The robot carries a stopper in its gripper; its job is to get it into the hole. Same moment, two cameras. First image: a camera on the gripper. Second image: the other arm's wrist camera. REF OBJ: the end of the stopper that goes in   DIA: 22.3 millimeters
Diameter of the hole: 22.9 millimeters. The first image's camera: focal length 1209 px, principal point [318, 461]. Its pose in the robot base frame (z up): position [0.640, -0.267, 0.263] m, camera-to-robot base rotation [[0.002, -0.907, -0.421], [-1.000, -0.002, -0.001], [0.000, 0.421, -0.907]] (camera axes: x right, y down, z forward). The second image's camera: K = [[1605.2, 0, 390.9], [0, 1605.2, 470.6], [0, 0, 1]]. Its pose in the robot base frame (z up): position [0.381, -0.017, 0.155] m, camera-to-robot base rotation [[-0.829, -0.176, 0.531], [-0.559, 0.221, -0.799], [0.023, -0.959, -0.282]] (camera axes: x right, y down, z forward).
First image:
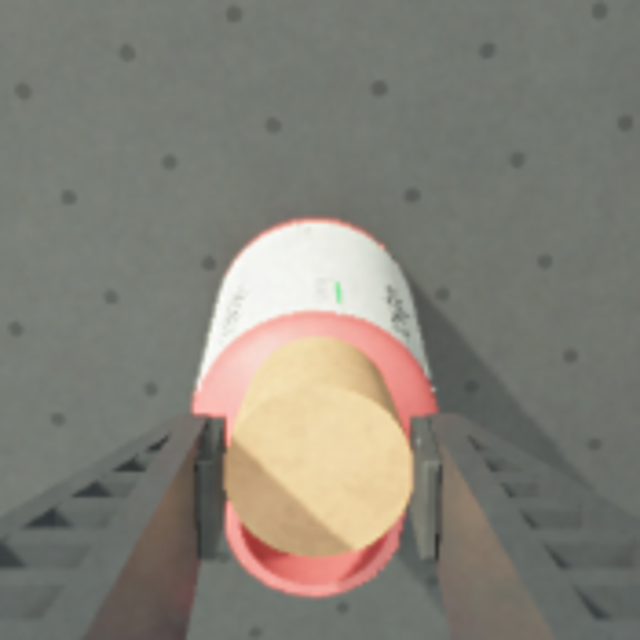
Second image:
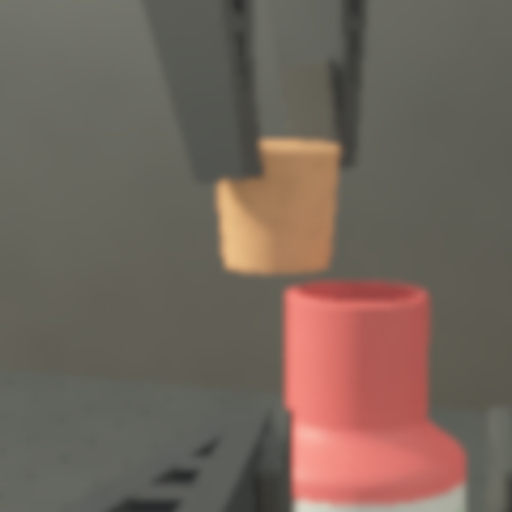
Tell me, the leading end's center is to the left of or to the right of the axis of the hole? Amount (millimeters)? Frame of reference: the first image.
0.5 mm right
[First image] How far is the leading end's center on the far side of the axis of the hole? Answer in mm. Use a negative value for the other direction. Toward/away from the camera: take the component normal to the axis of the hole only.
-20.1
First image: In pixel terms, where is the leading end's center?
[318, 404]
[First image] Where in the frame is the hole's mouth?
[314, 520]
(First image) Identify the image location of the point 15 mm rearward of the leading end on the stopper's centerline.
[318, 448]
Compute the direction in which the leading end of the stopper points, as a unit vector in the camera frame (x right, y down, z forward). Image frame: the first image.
[0.00, -0.42, 0.91]
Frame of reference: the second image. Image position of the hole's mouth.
[358, 292]
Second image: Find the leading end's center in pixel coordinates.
[277, 264]
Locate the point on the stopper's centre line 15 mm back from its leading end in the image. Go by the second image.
[277, 187]
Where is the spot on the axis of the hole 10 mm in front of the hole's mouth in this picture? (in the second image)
[359, 240]
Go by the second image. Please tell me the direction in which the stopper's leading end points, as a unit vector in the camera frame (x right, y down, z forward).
[-0.02, 0.96, 0.28]
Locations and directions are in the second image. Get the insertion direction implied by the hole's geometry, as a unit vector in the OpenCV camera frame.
[-0.02, 0.96, 0.28]
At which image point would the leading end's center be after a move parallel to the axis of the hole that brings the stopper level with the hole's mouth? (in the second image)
[277, 280]
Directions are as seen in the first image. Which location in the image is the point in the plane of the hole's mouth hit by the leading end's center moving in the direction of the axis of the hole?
[318, 396]
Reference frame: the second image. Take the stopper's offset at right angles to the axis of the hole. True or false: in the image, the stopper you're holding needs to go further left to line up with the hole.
False
